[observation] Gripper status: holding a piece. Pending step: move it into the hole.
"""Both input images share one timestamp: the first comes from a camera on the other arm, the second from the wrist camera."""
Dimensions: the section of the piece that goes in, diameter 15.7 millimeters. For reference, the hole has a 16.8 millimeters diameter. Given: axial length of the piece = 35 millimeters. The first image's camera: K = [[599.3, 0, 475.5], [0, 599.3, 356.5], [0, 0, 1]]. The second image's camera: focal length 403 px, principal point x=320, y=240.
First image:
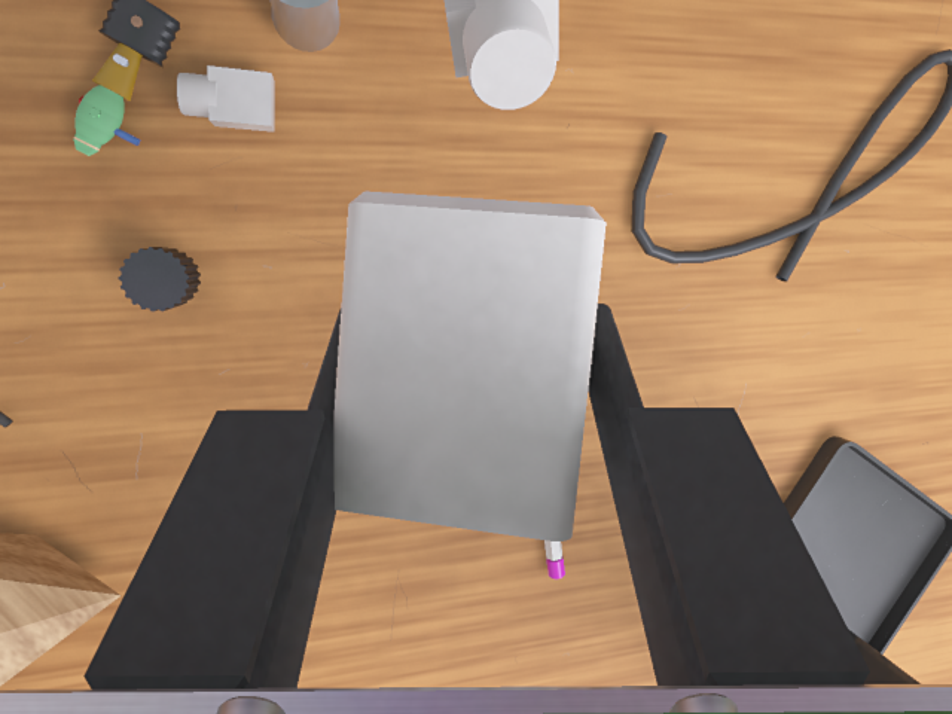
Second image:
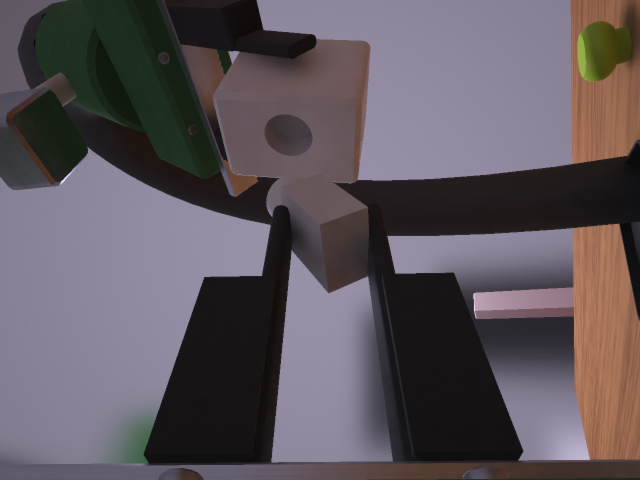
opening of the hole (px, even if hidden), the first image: x=476, y=222
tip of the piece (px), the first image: x=512, y=71
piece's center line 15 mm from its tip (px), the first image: x=501, y=26
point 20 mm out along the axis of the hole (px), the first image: x=486, y=102
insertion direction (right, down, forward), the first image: [-0.09, 0.99, 0.09]
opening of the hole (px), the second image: x=288, y=136
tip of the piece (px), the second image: x=289, y=197
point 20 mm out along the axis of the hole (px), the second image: x=275, y=173
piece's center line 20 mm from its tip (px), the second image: x=319, y=225
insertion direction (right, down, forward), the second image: [0.14, -0.75, 0.65]
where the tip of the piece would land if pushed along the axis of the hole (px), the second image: x=304, y=145
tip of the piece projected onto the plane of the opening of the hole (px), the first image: x=498, y=227
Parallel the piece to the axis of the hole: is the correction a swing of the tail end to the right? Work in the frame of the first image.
yes
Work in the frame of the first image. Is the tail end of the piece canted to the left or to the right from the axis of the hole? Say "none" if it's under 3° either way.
left
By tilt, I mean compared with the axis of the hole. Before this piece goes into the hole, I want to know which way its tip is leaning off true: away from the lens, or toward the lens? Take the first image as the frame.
Toward the lens
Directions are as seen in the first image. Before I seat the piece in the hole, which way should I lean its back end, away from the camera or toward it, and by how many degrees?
Toward the camera, by 39 degrees.
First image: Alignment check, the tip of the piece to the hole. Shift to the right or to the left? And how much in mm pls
4.0 mm left
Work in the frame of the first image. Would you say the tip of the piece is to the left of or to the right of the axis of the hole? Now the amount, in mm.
4.0 mm right
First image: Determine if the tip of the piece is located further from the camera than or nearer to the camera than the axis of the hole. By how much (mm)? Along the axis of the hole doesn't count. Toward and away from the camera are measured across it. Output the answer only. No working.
5.0 mm further
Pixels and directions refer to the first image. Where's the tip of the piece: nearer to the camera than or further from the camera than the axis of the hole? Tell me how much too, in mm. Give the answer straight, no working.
5.0 mm further
